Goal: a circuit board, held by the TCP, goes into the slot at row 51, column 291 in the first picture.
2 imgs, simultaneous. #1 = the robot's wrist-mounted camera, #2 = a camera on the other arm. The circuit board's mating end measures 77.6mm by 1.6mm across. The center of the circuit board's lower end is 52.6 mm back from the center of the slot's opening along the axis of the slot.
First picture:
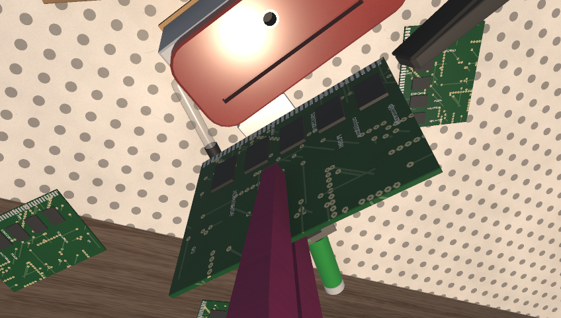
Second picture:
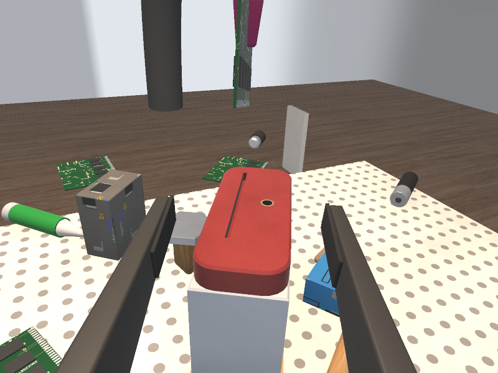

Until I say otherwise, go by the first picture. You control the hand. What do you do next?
Tilt the circuit board's tail end 11.4° right and 8.2° toward the top of the picture, pivoting on its leading end. Shift the circuit board 14 mm right and 10 mm toward the top of the picture. Then guide it straight in.
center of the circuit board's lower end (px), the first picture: (286, 115)
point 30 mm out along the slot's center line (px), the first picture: (308, 69)
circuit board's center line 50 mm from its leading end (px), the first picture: (288, 209)
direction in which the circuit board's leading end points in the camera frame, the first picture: [0.00, -0.58, 0.81]
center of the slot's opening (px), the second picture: (237, 200)
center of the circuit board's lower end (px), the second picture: (242, 107)
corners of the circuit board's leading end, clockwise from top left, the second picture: (233, 108), (246, 106), (249, 106), (236, 108)
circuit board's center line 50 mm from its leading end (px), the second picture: (247, 14)
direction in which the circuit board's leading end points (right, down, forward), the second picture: [-0.06, 0.97, 0.23]
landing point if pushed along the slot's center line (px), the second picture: (240, 187)
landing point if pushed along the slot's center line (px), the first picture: (262, 75)
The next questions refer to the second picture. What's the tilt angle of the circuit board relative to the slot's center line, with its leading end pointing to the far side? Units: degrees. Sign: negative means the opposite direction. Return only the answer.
-14.1
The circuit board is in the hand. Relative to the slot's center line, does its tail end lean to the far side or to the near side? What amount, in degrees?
far side, 14.1°
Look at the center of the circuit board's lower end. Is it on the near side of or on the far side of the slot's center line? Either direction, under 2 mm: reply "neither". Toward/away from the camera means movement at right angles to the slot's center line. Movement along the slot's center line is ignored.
far side
